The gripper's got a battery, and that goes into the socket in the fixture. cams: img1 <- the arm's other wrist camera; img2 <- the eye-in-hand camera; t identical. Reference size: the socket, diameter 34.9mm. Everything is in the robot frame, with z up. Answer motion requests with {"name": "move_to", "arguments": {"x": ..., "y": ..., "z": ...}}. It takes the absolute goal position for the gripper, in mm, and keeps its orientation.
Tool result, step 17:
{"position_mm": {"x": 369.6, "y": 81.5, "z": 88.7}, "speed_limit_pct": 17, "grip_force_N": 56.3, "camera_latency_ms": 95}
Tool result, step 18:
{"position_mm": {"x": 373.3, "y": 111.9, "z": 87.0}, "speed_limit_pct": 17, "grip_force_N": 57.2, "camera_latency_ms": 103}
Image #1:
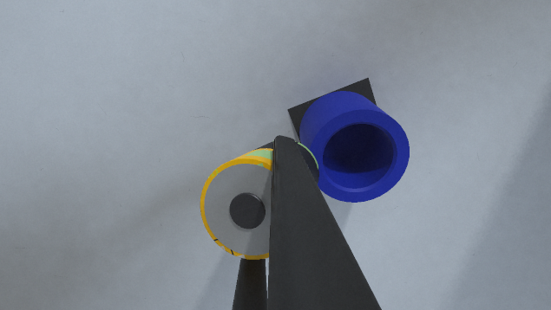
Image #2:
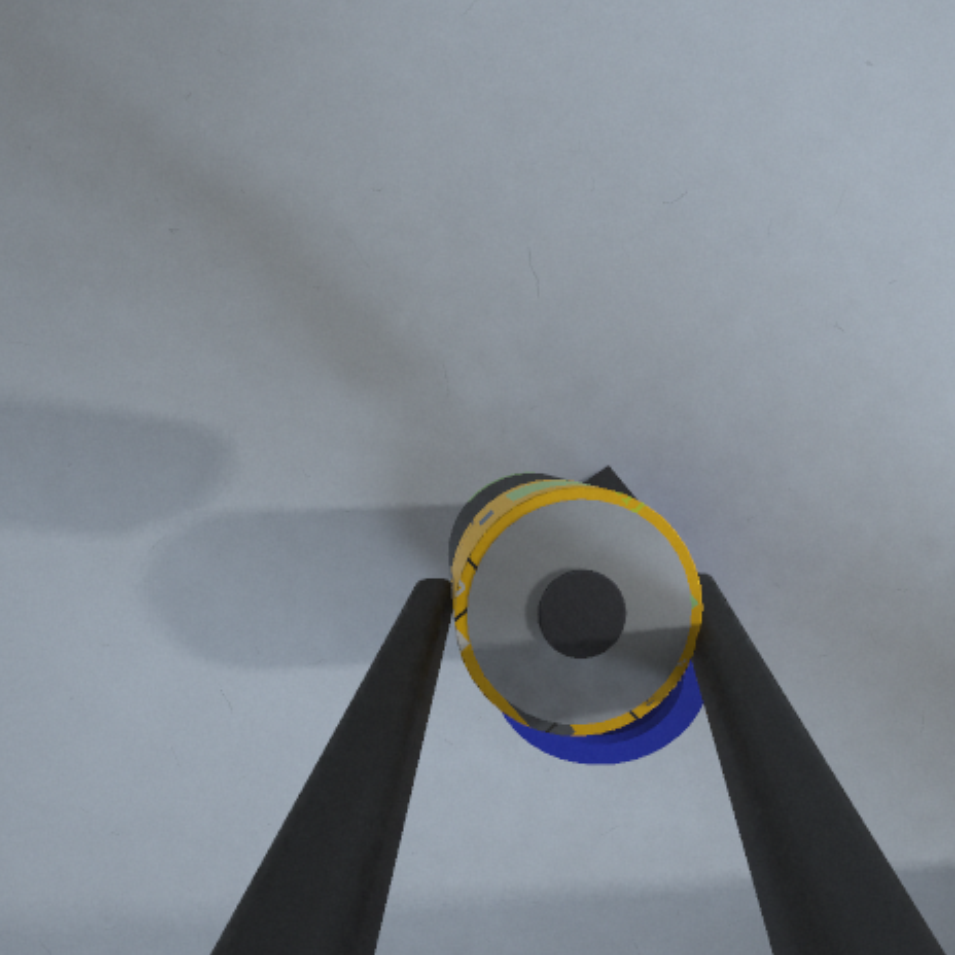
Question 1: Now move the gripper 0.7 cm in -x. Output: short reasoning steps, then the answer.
Now at {"x": 373.3, "y": 111.9, "z": 87.0}
Move by {"x": -7.0, "y": 0.0, "z": 0.0}
x: 373.3 - 7.0 = 366.3
y: 111.9 + 0.0 = 111.9
z: 87.0 + 0.0 = 87.0
Answer: {"name": "move_to", "arguments": {"x": 366.3, "y": 111.9, "z": 87.0}}
